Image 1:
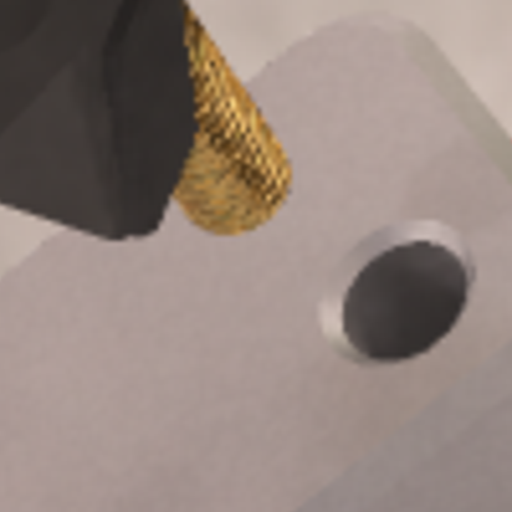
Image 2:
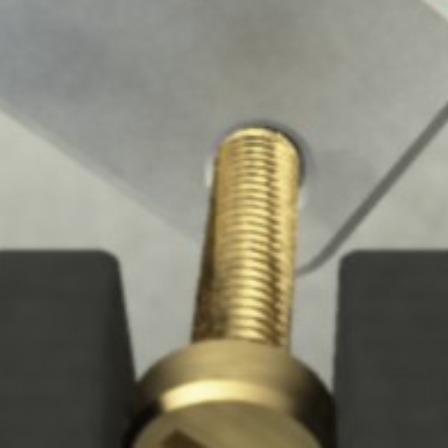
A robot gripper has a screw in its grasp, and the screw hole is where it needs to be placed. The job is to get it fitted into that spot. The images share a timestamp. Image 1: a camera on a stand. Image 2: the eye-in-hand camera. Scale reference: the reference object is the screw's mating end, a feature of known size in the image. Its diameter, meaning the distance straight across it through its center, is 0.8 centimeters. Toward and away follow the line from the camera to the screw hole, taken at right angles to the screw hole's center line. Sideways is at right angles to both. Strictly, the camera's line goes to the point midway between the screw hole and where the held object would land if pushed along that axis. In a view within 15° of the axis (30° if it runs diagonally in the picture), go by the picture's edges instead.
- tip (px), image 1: [237, 185]
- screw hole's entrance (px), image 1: [397, 292]
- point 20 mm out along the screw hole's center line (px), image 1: [266, 136]
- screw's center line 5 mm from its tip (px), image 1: [213, 150]
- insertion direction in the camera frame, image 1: [0.45, 0.54, 0.71]
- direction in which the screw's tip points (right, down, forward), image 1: [0.33, 0.49, 0.81]
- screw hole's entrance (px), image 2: [260, 172]
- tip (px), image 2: [257, 163]
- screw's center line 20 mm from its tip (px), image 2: [245, 290]
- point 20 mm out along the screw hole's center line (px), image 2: [257, 255]
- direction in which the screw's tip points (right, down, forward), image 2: [0.03, -0.62, 0.79]
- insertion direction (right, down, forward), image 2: [0.00, -0.48, 0.87]
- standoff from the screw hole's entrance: 12.9 mm
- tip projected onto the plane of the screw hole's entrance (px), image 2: [259, 116]
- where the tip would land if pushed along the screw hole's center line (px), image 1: [321, 284]
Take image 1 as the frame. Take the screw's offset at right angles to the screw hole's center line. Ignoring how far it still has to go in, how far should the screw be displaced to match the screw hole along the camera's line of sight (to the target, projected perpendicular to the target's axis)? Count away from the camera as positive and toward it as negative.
-4.9 mm
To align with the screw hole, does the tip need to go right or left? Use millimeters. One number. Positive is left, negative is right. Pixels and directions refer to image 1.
-3.5
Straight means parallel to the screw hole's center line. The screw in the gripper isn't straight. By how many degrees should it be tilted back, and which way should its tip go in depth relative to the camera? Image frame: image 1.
9°, tip toward the camera
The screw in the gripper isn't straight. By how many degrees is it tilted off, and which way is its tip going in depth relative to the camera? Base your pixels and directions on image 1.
9°, tip away from the camera
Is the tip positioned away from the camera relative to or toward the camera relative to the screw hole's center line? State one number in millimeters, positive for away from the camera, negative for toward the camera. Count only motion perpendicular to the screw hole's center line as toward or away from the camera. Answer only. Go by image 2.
-6.0
